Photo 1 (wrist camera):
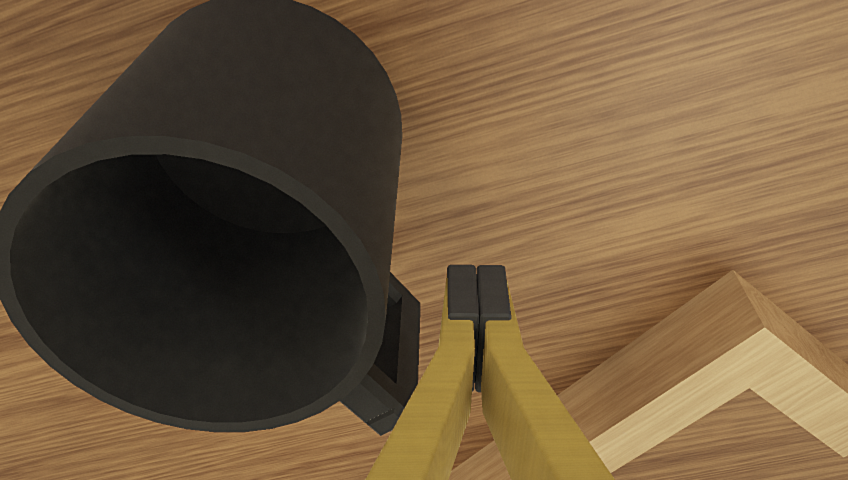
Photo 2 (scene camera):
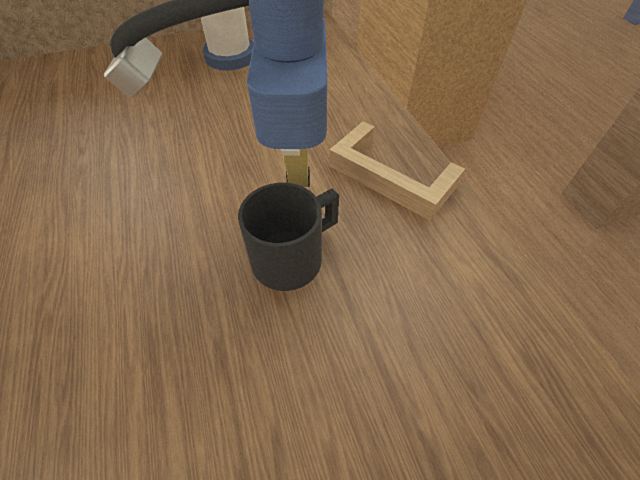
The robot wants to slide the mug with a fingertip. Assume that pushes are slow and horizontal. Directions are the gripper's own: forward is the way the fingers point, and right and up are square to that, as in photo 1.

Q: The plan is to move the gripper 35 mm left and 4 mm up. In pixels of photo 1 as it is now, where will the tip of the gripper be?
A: [324, 287]

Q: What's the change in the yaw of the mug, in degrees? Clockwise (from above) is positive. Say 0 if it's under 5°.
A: 0

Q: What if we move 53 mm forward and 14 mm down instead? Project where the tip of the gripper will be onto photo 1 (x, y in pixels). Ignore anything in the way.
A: [464, 224]

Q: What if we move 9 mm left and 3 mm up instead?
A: [437, 294]
